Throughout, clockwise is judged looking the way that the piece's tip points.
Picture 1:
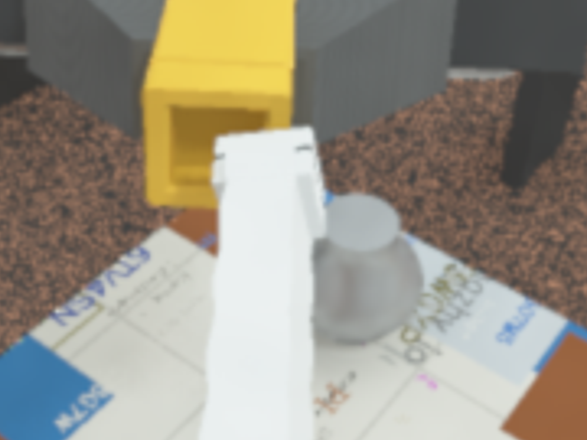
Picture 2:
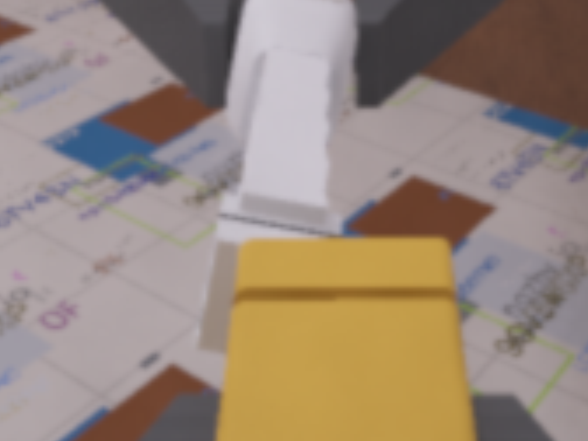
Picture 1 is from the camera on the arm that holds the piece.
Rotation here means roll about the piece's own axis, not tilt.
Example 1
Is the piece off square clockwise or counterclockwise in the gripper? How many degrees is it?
counterclockwise, 11.7°
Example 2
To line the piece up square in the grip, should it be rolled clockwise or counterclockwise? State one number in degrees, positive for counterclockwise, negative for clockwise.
-11.7
